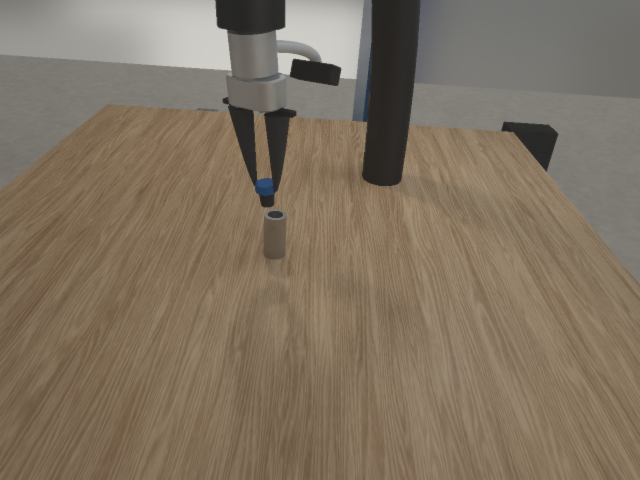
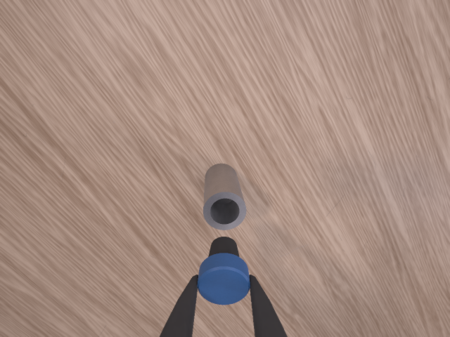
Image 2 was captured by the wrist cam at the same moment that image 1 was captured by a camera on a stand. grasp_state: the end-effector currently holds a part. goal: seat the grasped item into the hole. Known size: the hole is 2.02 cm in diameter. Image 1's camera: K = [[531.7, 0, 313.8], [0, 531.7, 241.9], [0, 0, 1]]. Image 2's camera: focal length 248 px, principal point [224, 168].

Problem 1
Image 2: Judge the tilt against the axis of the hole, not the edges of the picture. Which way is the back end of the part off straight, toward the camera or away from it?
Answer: Away from the camera, by 4°.
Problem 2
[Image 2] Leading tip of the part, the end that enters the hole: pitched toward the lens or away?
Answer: Toward the lens
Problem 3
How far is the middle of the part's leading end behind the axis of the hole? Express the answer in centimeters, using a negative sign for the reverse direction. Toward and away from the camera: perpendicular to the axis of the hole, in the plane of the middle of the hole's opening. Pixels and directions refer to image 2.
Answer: 1.40
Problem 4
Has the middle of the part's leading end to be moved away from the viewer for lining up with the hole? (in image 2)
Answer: no
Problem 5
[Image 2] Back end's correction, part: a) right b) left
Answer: a
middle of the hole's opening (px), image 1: [275, 214]
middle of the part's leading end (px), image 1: [267, 204]
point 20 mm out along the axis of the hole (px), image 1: [275, 200]
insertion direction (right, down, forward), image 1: [-0.06, 0.85, 0.52]
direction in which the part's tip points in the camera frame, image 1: [0.03, 0.84, 0.54]
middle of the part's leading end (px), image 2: [223, 247]
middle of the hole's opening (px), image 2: [224, 211]
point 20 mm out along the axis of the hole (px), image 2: [226, 227]
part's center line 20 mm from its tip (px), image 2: [223, 271]
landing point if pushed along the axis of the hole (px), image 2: [222, 229]
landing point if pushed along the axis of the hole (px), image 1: [267, 218]
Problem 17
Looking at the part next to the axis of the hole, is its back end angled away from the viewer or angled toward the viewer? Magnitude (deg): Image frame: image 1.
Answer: 1° toward
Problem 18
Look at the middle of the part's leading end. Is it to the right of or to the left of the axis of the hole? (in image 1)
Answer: left
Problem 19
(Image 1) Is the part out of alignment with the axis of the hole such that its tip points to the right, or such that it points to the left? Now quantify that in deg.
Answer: 5° right
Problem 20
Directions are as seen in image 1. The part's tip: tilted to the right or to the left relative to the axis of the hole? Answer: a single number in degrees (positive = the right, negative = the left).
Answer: 5
